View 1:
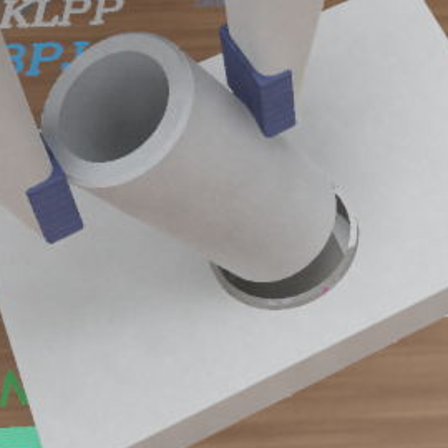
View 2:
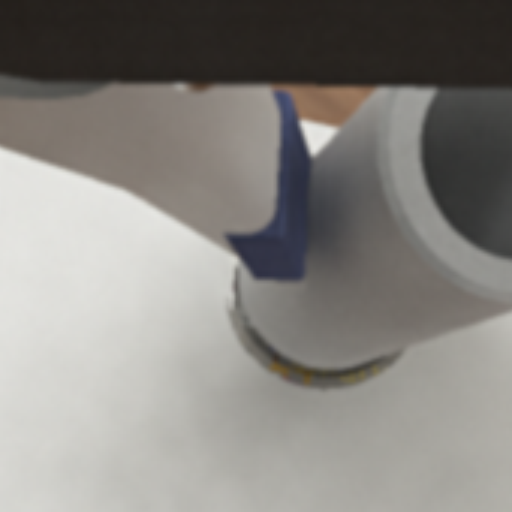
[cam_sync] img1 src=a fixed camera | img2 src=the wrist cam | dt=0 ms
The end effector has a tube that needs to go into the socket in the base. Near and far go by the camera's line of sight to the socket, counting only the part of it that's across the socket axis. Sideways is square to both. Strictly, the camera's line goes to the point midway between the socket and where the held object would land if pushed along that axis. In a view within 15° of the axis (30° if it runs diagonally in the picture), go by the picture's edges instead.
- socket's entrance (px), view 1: (282, 235)
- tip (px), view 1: (273, 217)
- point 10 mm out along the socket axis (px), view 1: (274, 217)
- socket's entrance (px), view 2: (326, 287)
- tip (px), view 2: (327, 278)
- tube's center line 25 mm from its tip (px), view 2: (378, 245)
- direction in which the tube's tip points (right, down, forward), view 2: [-0.34, 0.03, 0.94]
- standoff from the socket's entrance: 0.9 cm
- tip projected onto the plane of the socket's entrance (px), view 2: (325, 290)
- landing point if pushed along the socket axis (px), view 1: (281, 234)

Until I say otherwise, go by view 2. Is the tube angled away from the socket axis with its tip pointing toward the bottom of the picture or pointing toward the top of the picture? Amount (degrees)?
2.0 degrees up

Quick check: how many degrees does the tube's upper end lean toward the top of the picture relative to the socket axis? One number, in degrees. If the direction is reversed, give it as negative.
-2.0

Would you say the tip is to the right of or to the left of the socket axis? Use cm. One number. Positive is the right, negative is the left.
0.0

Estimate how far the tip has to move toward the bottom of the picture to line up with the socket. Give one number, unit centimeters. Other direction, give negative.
-0.1

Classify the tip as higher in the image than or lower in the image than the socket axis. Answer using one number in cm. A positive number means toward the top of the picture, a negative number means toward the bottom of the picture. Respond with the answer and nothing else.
-0.1

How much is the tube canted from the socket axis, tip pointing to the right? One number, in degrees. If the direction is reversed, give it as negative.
-15.7

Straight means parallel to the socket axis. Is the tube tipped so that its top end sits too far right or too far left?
right

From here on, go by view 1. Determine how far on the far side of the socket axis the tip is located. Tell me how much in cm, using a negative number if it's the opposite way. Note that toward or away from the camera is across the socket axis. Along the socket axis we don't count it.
0.1

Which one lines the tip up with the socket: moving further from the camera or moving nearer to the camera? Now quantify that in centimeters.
0.1 cm nearer
